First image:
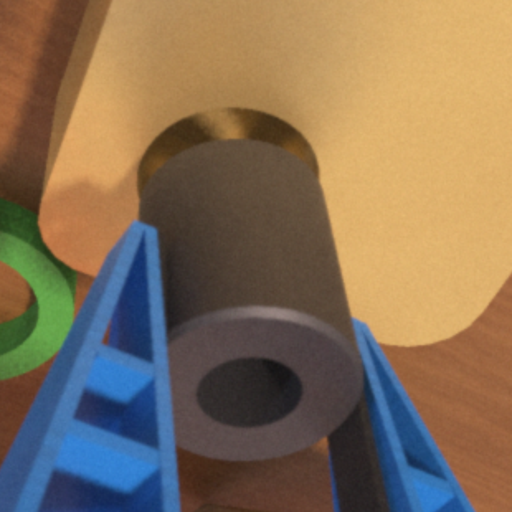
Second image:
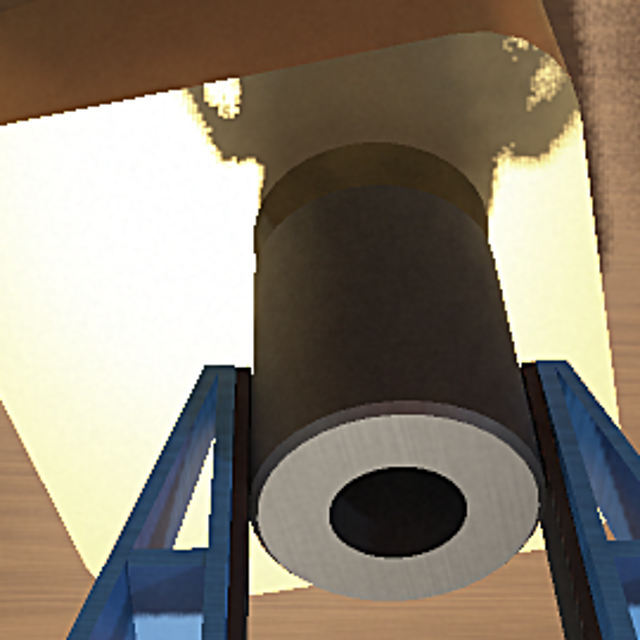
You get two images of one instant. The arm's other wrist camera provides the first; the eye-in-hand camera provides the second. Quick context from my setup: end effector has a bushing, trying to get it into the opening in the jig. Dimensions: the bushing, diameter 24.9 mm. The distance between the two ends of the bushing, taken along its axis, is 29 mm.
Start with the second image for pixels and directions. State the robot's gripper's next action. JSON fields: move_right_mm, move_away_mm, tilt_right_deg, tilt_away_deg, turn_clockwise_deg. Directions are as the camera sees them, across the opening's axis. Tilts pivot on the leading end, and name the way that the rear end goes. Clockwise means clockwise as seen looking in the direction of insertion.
{"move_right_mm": 0.0, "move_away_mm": -0.2, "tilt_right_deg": 0, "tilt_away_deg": 0, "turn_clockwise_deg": 0}
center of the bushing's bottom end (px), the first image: (231, 214)
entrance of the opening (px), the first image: (228, 182)
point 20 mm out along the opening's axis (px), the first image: (238, 287)
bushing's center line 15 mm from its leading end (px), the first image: (240, 297)
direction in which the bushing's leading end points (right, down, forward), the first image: [-0.02, -0.55, 0.83]
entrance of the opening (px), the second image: (370, 239)
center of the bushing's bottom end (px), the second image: (375, 282)
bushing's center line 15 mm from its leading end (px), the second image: (385, 389)
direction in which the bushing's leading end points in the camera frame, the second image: [-0.02, -0.55, 0.83]
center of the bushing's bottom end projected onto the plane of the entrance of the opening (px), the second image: (370, 241)
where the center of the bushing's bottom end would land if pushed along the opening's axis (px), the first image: (228, 181)
